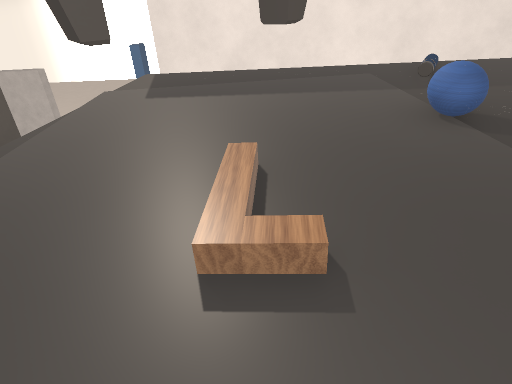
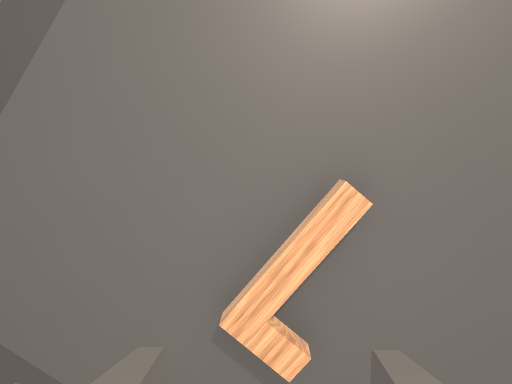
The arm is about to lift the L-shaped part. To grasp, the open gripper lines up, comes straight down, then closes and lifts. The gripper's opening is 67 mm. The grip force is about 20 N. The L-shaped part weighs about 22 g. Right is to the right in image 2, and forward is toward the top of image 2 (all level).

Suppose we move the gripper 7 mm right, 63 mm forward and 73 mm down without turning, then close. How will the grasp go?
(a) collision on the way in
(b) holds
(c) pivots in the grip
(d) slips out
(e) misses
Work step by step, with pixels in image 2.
Open fingertips: (217, 169) and (345, 169)
Their height above the table: 11 mm
Way in: a finger hits the L-shaped part at (347, 183).
Answer: a

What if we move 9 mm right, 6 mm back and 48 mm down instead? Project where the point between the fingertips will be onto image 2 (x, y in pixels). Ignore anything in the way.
(285, 318)

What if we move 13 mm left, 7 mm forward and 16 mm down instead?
(231, 325)

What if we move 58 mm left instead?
(93, 367)

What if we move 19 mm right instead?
(327, 372)
